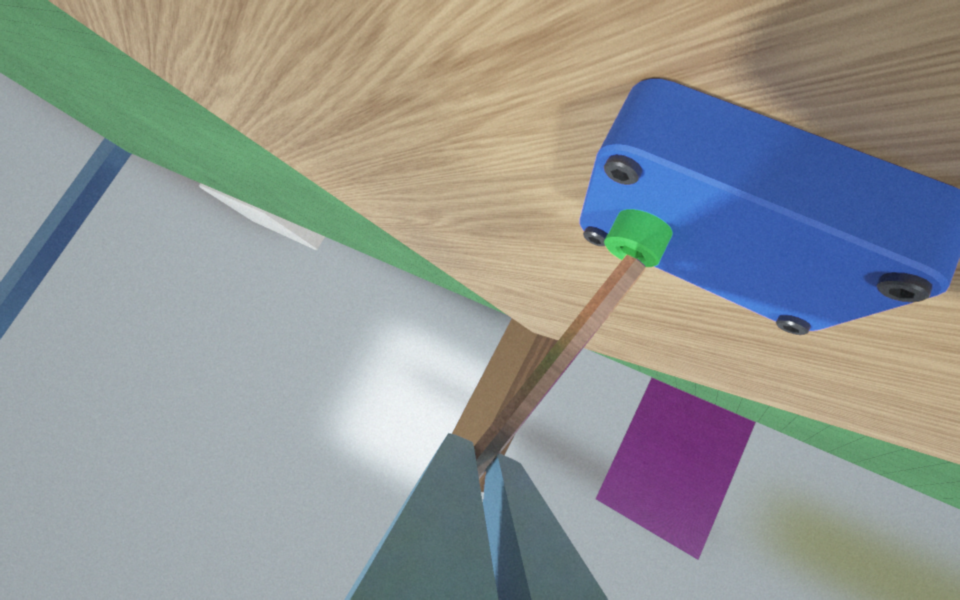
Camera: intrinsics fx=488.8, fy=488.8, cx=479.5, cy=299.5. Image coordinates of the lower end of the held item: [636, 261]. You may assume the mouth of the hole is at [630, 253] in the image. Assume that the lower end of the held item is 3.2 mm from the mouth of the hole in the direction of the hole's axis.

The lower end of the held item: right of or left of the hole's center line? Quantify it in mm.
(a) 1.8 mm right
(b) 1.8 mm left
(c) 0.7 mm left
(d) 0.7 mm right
a

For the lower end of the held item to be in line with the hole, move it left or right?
left

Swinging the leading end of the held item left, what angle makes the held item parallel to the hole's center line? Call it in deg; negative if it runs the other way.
12

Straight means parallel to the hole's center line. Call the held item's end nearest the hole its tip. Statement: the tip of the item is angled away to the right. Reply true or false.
true

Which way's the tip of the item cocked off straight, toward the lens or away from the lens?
Toward

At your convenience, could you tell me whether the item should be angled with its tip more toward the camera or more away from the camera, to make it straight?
Away

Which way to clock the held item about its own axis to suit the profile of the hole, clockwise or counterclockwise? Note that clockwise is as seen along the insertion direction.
counterclockwise

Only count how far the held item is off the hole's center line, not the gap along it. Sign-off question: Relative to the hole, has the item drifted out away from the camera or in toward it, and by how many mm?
In toward the camera, 5.7 mm

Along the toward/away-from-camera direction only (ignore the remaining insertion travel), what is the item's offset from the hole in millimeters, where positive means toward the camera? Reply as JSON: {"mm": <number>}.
{"mm": 5.7}

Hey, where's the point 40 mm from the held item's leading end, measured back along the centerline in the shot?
[509, 421]

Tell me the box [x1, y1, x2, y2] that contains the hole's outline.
[618, 247, 642, 260]

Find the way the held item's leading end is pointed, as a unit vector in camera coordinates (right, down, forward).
[0.62, -0.78, 0.00]

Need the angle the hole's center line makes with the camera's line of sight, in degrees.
69 deg

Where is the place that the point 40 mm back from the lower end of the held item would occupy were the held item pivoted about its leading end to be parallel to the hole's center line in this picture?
[545, 448]

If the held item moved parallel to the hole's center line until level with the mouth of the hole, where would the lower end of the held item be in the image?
[643, 247]
